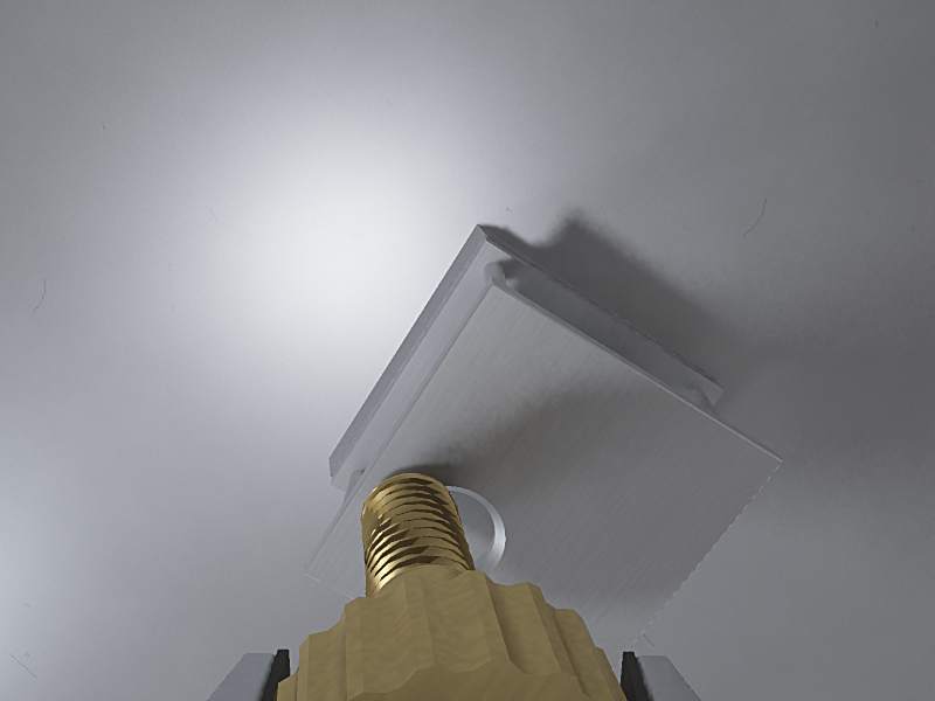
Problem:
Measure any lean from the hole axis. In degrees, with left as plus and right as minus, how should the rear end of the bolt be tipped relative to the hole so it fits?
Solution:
+8°

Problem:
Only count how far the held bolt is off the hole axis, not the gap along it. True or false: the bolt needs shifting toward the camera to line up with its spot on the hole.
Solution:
False

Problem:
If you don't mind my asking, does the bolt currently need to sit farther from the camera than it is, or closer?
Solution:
farther

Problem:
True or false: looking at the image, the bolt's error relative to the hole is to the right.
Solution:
False

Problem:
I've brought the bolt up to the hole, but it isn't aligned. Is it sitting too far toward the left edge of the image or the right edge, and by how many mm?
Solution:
The left edge, 8.1 mm

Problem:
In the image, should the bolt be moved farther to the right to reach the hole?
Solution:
Yes
